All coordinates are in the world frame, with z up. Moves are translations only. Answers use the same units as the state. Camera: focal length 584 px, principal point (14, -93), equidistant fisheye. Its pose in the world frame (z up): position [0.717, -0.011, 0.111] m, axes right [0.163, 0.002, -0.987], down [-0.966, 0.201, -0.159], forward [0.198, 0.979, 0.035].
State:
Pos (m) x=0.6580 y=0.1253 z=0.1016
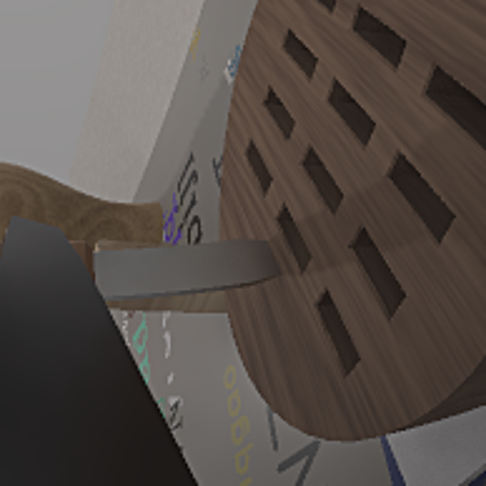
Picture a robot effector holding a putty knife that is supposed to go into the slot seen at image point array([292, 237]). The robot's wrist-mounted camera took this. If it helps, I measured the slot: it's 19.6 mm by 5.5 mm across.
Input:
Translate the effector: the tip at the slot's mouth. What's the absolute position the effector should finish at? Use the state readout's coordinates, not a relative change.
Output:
x=0.6652 y=0.1193 z=0.1014
